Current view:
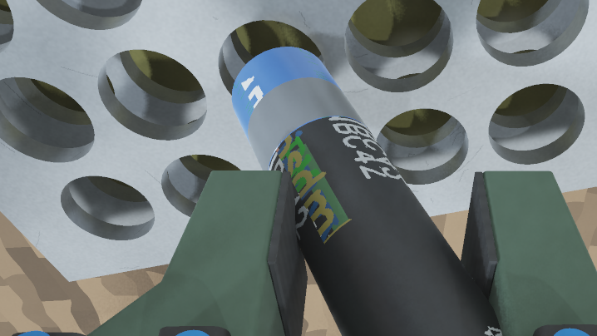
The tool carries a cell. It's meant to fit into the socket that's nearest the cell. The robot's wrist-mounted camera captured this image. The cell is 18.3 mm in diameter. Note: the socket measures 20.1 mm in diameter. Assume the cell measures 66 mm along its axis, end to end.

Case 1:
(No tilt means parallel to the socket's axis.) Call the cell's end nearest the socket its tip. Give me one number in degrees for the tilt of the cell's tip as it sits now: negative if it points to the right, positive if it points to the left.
+23°

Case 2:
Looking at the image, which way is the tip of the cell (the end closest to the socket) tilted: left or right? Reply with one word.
left

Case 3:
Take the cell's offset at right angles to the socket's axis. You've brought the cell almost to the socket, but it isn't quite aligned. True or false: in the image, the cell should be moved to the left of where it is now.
True

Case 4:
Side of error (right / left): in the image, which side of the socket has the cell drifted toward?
Right

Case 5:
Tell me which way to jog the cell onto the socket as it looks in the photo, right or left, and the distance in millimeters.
Left, 2.2 millimeters
